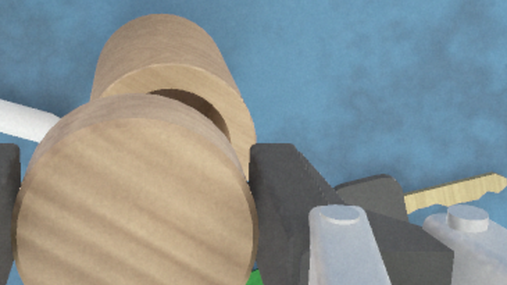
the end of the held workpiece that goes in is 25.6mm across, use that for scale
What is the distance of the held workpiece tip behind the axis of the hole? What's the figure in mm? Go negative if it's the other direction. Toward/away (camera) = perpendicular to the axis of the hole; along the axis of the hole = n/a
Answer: -5.0
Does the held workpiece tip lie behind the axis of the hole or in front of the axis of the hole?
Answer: in front
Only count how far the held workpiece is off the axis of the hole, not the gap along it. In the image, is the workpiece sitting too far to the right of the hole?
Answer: No
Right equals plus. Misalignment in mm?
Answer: -6.9 mm
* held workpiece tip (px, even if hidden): (134, 144)
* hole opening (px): (169, 148)
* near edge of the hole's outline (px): (165, 88)
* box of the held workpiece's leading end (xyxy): [82, 94, 186, 193]
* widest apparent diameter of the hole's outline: 124 px
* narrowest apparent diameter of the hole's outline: 116 px
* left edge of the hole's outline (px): (107, 152)
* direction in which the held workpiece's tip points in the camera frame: [0.00, -0.24, 0.97]
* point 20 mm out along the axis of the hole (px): (173, 184)
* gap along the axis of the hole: 10.7 mm
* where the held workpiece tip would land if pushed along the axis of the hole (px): (134, 127)
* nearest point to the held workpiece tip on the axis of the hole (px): (171, 166)
